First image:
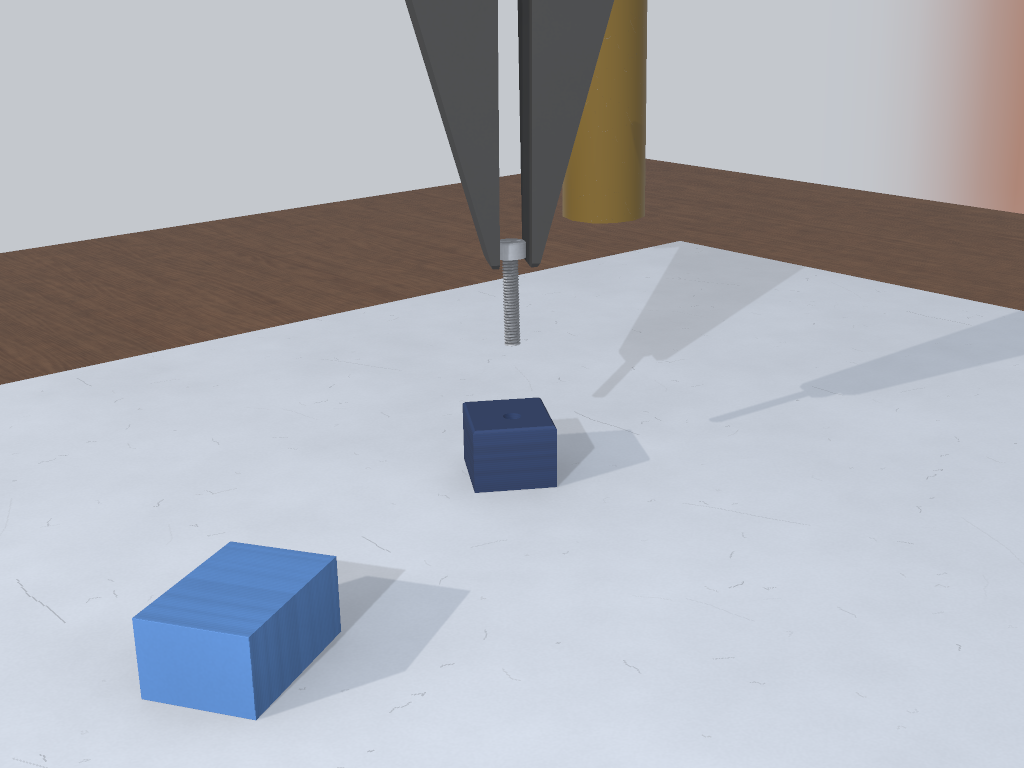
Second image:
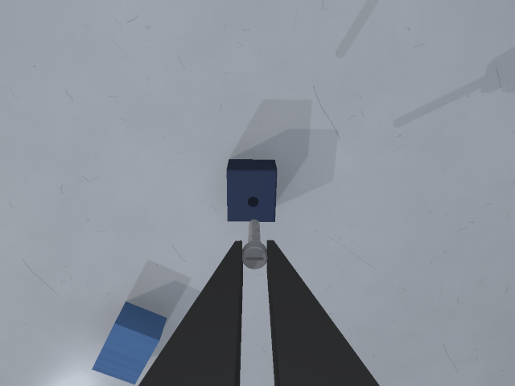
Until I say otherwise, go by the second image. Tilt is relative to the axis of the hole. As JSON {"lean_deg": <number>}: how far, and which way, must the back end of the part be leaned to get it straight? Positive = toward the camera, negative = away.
{"lean_deg": -2}

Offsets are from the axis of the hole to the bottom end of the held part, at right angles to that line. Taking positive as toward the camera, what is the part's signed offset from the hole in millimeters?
-1 mm

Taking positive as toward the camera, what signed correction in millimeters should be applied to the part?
+1 mm

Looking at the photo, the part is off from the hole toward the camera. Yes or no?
No
